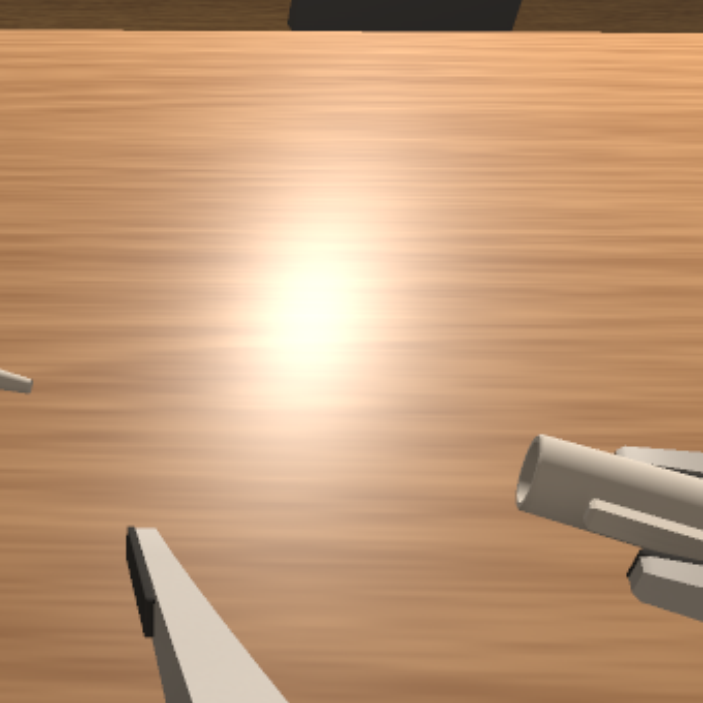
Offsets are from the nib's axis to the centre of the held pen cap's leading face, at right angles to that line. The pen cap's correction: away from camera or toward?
Toward the camera.
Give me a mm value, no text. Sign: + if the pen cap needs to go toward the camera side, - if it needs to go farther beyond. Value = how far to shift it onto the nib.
3.1
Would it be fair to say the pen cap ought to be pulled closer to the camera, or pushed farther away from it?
pulled
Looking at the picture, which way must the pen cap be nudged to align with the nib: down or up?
Down
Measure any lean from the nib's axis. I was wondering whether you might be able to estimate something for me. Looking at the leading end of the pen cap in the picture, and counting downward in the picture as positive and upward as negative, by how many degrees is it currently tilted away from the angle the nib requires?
-4°
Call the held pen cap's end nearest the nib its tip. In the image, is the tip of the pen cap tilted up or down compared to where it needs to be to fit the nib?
up
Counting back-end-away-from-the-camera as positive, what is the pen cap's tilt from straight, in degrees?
-5 degrees
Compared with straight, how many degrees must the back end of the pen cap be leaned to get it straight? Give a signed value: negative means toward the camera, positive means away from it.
+5°
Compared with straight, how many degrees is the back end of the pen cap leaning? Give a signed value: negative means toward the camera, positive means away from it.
-5°
